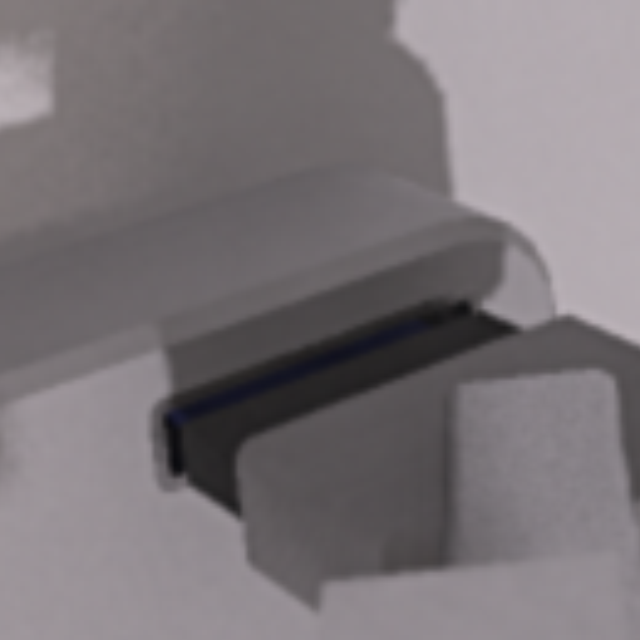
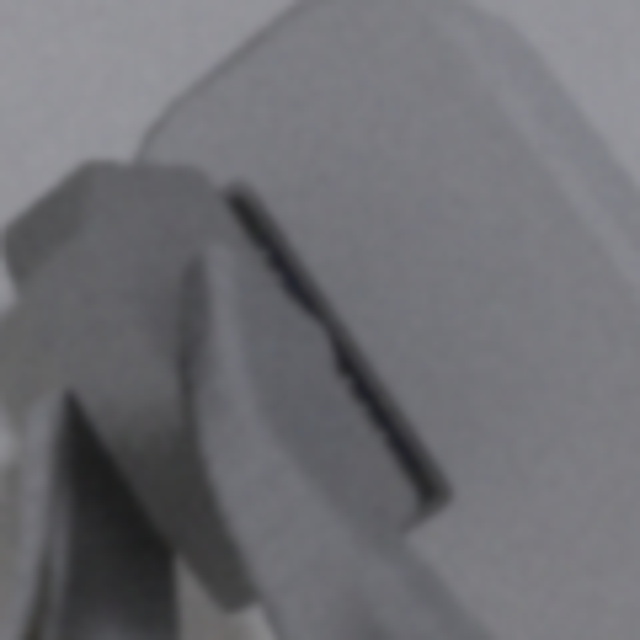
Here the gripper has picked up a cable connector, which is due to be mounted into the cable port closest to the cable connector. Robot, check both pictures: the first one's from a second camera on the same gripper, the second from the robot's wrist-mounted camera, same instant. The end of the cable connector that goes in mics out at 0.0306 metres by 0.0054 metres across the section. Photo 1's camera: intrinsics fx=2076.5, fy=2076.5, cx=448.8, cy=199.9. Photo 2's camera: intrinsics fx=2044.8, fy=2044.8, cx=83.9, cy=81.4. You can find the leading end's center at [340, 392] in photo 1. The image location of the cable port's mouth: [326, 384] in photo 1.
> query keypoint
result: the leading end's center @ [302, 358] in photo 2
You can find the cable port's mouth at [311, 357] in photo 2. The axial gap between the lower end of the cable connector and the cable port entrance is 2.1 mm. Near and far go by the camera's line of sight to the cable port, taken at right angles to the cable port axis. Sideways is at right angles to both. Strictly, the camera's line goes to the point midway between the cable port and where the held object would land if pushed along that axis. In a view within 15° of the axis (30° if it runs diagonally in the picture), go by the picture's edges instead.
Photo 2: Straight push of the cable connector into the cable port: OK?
Yes. It's lined up and straight, so slide it straight in.
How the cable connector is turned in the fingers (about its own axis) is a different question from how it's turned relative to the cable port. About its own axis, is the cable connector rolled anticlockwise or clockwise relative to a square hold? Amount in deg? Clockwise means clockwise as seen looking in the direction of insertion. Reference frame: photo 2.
Clockwise, 5°
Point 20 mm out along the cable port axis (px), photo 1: [476, 467]
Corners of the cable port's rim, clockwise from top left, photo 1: [161, 413], [470, 296], [474, 359], [169, 480]
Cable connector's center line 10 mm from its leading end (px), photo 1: [413, 433]
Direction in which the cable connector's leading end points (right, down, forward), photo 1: [-0.62, -0.25, 0.74]
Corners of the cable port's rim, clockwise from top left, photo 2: [189, 230], [240, 190], [441, 493], [385, 531]
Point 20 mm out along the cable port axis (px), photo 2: [219, 372]
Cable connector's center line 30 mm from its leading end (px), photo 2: [153, 382]
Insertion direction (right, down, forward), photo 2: [0.46, 0.06, 0.89]
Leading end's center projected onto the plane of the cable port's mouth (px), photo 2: [311, 357]
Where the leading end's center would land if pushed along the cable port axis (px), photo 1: [326, 384]
